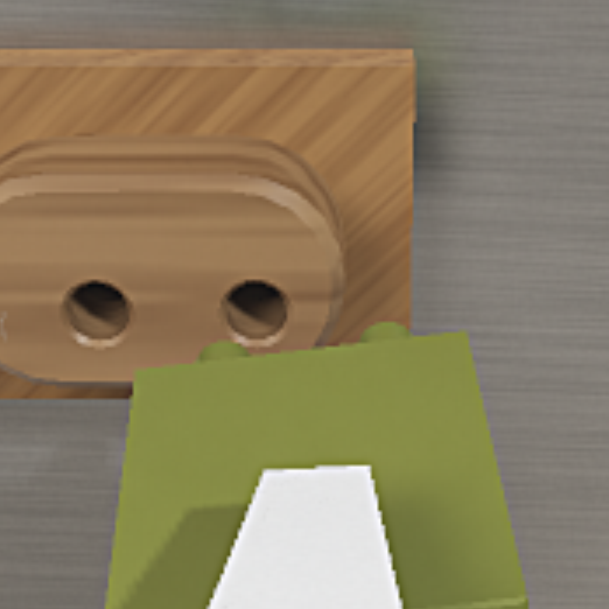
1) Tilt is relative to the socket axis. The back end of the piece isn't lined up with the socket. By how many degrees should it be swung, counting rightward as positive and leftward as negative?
-2.3°

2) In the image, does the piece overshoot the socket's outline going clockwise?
No.

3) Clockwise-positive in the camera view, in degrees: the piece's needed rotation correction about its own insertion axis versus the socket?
6.1°

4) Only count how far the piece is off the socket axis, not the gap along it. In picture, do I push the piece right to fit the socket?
No

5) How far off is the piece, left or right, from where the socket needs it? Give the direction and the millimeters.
14.9 mm right

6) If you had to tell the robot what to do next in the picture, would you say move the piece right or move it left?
I'd say move it left.
